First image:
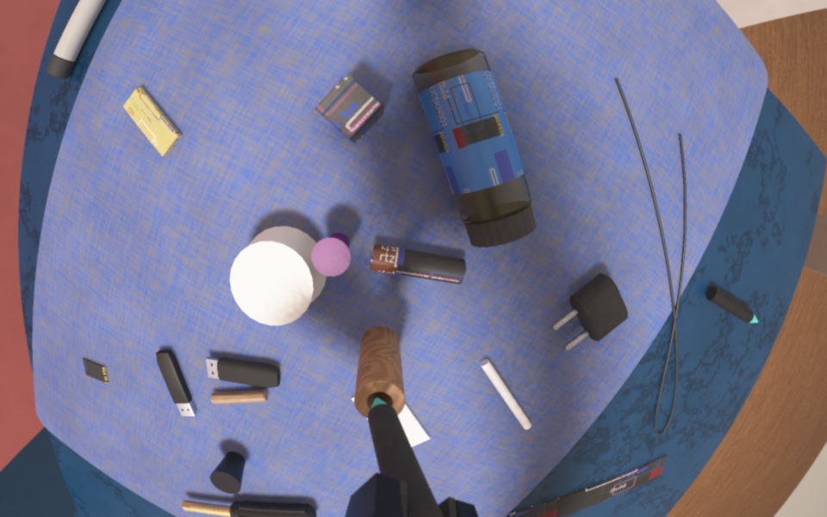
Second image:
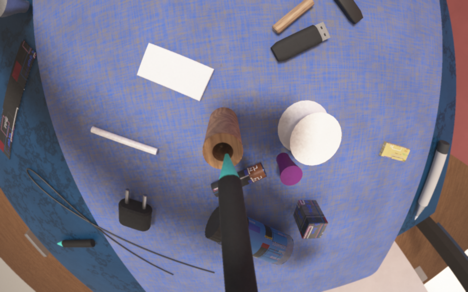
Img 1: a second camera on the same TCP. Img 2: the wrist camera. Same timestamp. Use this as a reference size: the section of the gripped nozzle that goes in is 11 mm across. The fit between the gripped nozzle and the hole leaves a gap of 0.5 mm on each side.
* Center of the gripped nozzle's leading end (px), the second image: (226, 155)
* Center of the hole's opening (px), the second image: (222, 152)
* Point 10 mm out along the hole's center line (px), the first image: (379, 415)
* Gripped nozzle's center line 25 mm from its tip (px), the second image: (230, 189)
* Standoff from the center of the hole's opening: 1.4 mm

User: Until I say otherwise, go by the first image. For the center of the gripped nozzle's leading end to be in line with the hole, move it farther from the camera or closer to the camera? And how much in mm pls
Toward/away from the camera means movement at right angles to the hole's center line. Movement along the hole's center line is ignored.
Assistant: 2.3 mm farther

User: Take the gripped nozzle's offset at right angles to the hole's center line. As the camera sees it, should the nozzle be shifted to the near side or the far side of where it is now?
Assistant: the far side

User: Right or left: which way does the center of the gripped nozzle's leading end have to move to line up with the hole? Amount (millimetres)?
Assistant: 1.2 mm right
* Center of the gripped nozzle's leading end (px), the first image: (377, 400)

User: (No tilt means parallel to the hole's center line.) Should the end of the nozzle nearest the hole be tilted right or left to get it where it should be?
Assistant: right

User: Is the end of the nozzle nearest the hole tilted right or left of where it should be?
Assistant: left
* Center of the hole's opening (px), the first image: (379, 402)
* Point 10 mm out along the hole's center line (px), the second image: (222, 160)
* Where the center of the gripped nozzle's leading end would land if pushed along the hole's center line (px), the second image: (226, 153)
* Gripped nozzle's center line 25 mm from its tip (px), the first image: (383, 421)

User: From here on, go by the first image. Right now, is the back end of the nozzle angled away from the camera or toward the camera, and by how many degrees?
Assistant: Toward the camera, 16 degrees

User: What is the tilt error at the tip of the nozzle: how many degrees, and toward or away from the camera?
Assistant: 16° away from the camera
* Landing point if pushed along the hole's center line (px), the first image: (377, 398)

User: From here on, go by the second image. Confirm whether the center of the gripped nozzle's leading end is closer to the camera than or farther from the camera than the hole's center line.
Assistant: Farther

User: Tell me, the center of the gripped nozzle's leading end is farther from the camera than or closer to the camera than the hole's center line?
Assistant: Farther

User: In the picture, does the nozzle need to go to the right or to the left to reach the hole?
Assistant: It needs to go to the left.

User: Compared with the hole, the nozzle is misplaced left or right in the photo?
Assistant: Right
